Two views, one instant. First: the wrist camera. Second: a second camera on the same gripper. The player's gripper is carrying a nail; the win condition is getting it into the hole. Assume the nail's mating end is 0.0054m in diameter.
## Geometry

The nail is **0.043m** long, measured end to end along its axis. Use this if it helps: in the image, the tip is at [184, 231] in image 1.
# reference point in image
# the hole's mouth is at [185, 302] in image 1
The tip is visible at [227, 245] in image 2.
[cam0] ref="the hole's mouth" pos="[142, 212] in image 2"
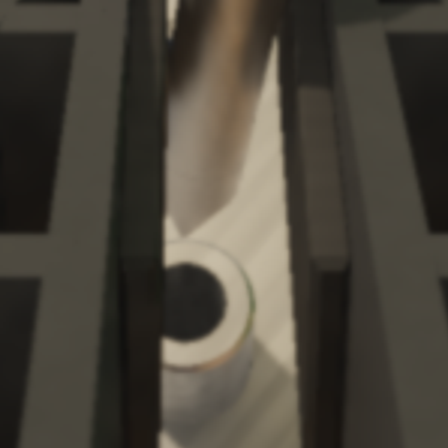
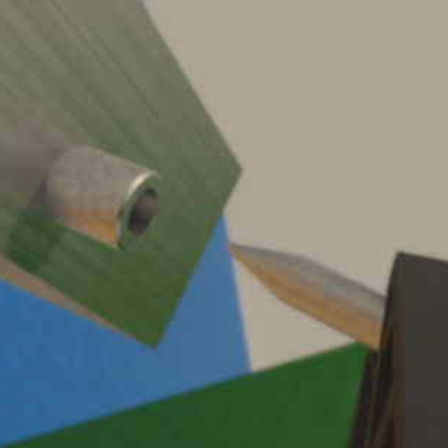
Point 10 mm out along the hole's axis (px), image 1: [184, 238]
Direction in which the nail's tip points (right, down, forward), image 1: [-0.09, 0.61, 0.79]
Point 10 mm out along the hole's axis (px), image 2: [221, 244]
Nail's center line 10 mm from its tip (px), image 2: [308, 286]
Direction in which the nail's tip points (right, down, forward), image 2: [-0.86, -0.42, 0.28]
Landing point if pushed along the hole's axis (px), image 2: [143, 212]
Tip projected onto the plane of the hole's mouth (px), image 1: [185, 299]
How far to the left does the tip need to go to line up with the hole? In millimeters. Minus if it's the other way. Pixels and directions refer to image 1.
0.0
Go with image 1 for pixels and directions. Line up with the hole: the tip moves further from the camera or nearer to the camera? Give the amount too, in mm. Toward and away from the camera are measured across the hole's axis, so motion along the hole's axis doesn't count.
Nearer, 0.2 mm
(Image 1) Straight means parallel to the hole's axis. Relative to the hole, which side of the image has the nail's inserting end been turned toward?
Left
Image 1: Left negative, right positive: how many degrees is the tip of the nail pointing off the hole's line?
-5°
